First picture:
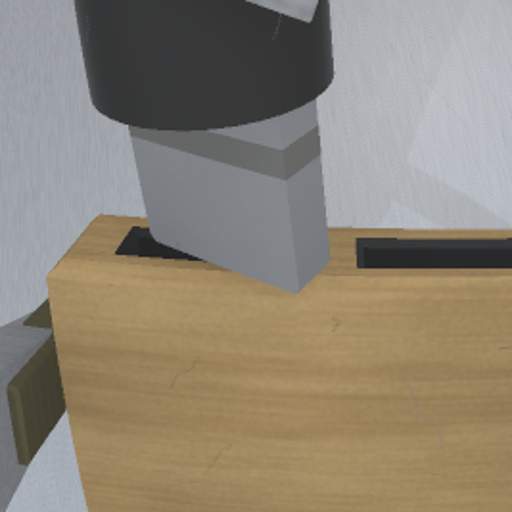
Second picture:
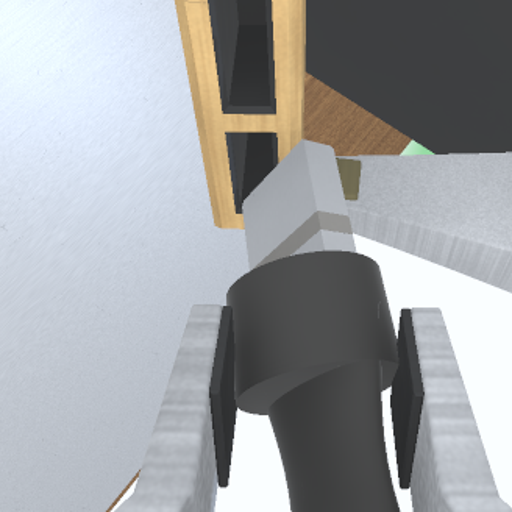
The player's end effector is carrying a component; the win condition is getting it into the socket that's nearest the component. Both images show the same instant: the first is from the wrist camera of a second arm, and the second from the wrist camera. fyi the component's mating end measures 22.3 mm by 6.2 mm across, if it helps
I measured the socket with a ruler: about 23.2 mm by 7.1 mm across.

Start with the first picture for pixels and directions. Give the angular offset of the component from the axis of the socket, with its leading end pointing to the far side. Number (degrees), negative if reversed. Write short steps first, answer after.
If it were straight, the component would be seen about 65° from end-on
It's seen about 56° from end-on
Its rear end leans 65 - 56 = 9° to the near side, so its leading end points to the far side
Final answer: +9
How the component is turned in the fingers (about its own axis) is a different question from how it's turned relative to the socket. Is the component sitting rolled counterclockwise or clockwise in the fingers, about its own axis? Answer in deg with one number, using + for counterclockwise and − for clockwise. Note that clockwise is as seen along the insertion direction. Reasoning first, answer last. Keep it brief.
Across its leading end, its midline runs from [172, 229] to [311, 279]
Square in the fingers, that would run from [150, 255] to [327, 250]
So it's rolled about 32° clockwise
Final answer: -32
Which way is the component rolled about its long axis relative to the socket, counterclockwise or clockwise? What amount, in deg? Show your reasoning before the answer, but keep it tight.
Across its leading end, its midline runs from [172, 229] to [311, 279]
Matched to the socket, that would run from [150, 255] to [327, 250]
So it's rolled about 32° clockwise
Final answer: clockwise, 32 degrees
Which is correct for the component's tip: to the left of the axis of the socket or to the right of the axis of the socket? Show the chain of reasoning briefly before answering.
Leading end at [236, 253], socket at [219, 246]
Gap along the axis ≈ 1.8 mm
Pushed straight in, it lands at [237, 267]
Its miss has a component of 16.9 px right
Scale that way ≈ 8.21 px/mm
Offset = 16.9 / 8.21 = 2.1 mm
Final answer: right
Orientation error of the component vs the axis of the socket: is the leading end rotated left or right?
right
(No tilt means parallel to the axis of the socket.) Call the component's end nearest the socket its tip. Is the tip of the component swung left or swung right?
It's swung right.
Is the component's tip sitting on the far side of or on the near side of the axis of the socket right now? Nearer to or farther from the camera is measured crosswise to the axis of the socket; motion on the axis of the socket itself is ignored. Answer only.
near side
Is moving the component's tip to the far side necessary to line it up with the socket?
yes
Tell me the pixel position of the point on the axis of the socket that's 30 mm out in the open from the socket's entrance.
[217, 6]
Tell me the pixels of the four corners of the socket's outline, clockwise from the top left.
[138, 229], [313, 239], [310, 263], [123, 251]
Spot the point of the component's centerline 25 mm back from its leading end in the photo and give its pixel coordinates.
[207, 52]
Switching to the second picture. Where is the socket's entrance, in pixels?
[254, 176]
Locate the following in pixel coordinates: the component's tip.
[285, 174]
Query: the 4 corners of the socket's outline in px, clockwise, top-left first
[231, 135], [271, 136], [275, 211], [240, 210]
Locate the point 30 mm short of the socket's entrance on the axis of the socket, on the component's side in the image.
[242, 327]
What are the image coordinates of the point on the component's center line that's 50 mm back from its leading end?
[335, 475]
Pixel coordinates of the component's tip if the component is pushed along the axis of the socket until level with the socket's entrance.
[285, 166]
